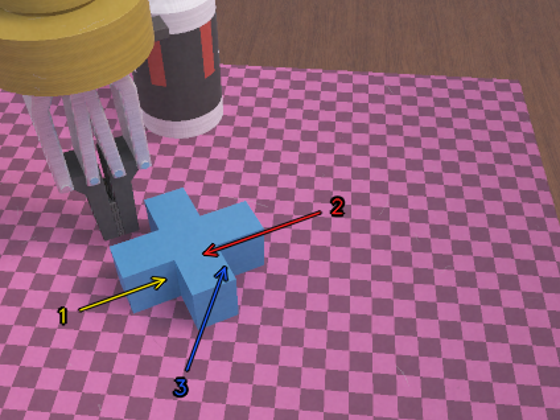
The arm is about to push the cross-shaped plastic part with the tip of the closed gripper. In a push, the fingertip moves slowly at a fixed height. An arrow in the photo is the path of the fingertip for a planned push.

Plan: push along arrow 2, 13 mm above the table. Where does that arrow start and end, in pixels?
From [319, 212] to [205, 253]

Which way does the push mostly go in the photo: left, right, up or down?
left

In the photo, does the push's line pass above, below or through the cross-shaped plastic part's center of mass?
Through it

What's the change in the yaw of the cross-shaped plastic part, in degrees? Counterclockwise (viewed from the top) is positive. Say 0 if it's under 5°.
0
